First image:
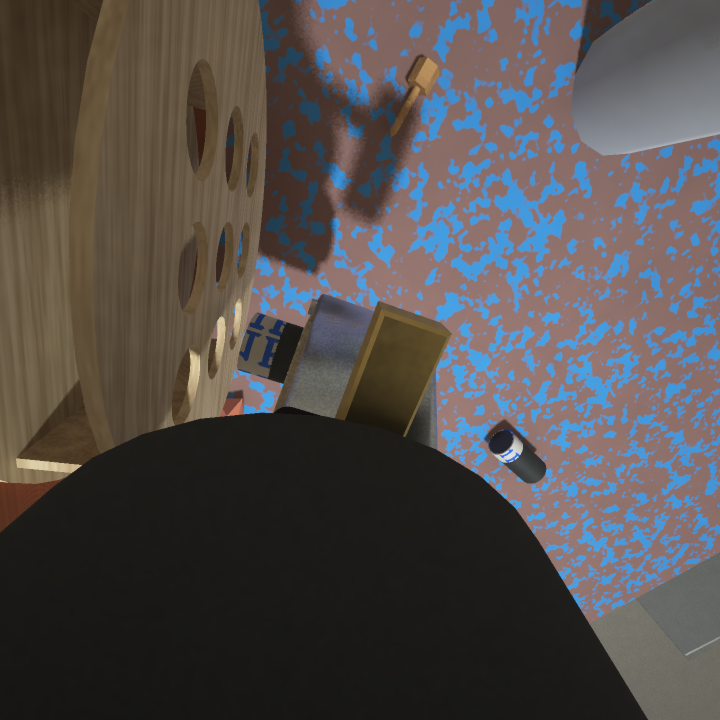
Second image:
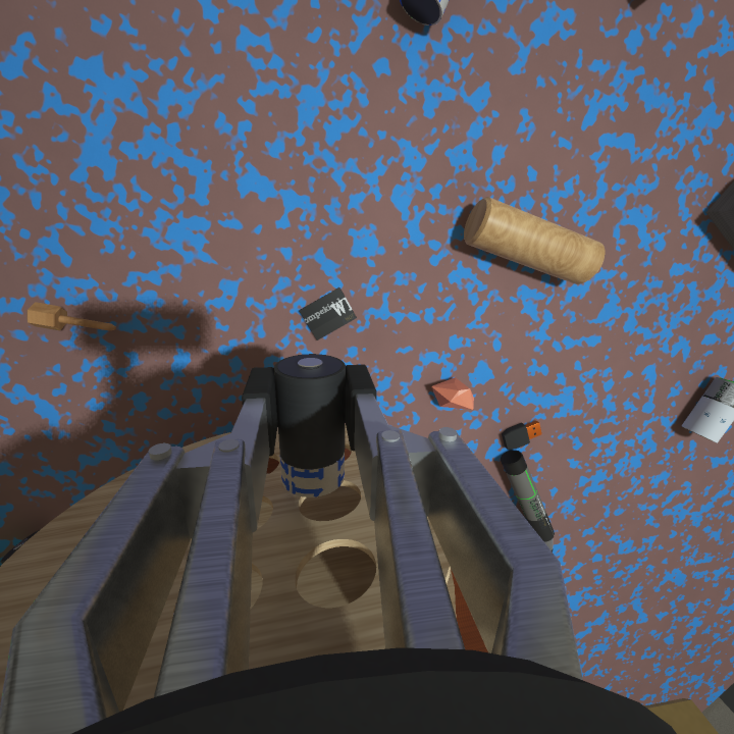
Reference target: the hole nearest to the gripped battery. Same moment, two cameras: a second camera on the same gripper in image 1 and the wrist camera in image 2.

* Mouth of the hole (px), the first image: [217, 347]
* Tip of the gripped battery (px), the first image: [247, 341]
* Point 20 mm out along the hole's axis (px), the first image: [265, 355]
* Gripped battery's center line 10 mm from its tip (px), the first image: [270, 348]
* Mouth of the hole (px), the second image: [329, 498]
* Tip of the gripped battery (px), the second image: [313, 476]
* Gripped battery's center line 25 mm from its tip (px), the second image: [311, 424]
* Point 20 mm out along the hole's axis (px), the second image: [323, 458]
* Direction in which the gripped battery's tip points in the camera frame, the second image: [-0.03, 0.93, 0.37]
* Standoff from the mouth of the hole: 12.1 mm
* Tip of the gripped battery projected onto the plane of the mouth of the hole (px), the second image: [317, 500]
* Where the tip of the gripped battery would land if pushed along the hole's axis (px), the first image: [218, 336]
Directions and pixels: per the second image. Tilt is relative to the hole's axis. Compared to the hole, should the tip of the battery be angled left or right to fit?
Right.
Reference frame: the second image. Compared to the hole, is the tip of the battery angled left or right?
Left.
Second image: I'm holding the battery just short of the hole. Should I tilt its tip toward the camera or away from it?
Toward the camera.
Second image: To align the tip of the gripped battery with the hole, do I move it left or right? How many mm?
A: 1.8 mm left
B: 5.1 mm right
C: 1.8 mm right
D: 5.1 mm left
B
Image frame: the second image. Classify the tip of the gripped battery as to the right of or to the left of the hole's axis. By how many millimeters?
Left, 5.1 mm
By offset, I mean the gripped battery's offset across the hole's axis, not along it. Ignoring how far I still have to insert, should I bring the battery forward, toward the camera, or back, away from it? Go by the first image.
I should bring it back.
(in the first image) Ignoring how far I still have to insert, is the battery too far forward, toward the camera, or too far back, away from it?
It's too far forward.
